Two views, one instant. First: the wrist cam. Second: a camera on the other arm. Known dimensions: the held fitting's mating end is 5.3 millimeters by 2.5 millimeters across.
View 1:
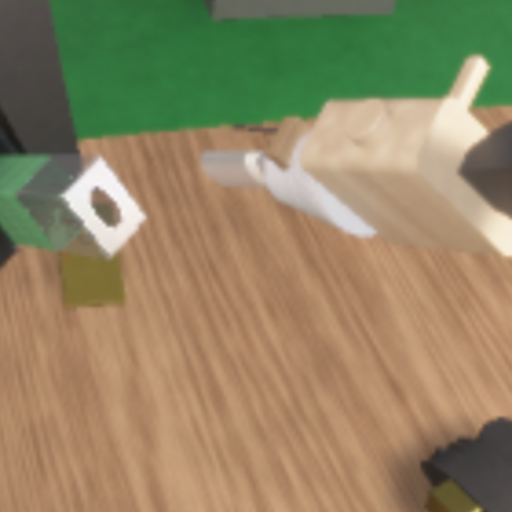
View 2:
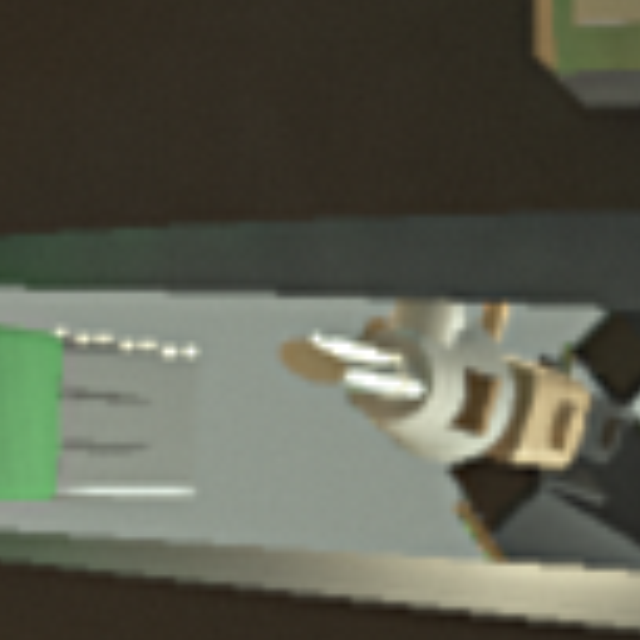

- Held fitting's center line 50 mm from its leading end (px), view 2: [548, 410]

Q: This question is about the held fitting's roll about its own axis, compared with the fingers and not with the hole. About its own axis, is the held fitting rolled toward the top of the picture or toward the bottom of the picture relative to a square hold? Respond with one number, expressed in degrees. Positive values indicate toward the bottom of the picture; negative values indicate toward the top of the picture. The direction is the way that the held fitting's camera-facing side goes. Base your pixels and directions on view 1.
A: -31

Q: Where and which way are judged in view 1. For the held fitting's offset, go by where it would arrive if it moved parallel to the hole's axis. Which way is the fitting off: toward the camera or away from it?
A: Away from the camera, 2 mm.

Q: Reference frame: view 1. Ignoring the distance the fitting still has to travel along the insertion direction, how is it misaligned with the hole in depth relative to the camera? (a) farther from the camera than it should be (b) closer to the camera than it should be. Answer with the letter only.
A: a

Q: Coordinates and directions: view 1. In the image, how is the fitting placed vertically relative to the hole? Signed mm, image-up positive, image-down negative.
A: +5 mm

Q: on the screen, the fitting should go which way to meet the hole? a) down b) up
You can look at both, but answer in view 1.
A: a
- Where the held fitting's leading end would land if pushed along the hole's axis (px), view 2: [152, 334]
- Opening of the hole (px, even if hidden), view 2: [114, 423]
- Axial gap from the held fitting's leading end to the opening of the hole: 20 mm
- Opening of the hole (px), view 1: [105, 207]
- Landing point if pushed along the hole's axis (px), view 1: [120, 167]
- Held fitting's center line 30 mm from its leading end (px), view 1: [425, 177]
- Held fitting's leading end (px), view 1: [217, 169]

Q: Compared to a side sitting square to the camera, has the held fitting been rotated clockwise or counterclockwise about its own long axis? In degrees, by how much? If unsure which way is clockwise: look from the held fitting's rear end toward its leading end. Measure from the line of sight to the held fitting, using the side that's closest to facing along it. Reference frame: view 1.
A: Clockwise, 31°
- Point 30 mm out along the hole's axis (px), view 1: [257, 219]

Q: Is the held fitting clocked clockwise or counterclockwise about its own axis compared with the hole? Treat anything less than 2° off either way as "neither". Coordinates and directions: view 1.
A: Counterclockwise
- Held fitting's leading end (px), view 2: [313, 360]
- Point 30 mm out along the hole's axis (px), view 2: [342, 441]

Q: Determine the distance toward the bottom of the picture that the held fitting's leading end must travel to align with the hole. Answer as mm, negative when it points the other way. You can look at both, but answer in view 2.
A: 5

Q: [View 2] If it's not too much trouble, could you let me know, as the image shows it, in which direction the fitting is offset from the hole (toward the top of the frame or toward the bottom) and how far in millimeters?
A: Toward the top of the frame, 5 mm
